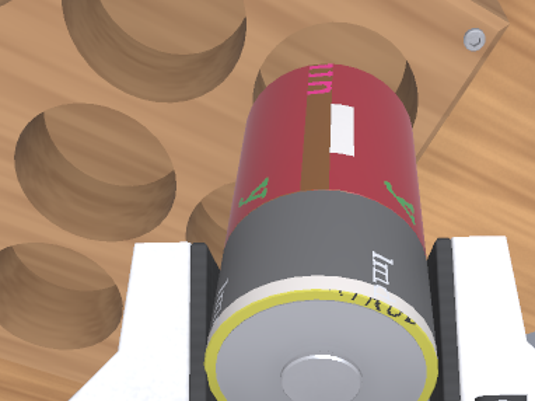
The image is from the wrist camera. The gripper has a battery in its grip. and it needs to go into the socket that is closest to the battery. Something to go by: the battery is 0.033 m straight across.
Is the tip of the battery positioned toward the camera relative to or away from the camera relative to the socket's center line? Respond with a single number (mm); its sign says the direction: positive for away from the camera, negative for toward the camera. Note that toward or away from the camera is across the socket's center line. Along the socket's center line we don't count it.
-0.8
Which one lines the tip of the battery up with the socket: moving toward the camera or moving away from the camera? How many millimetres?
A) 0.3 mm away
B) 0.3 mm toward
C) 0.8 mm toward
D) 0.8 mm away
D
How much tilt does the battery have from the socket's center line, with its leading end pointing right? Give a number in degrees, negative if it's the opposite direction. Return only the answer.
2
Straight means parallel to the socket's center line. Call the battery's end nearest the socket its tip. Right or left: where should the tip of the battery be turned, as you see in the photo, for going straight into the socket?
left
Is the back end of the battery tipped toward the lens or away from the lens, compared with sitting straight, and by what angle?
Away from the lens, 4°
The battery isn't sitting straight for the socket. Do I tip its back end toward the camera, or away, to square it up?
Toward
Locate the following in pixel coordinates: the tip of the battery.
(329, 142)
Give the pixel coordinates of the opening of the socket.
(335, 106)
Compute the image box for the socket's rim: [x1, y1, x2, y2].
[252, 22, 417, 178]
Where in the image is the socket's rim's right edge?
(418, 102)
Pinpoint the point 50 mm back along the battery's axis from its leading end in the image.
(323, 322)
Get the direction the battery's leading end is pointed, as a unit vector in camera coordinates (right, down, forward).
[0.00, -0.72, 0.69]
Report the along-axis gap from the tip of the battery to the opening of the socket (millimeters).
17.4 mm
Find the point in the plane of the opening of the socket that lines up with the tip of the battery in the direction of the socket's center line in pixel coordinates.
(327, 102)
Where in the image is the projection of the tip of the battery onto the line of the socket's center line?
(338, 146)
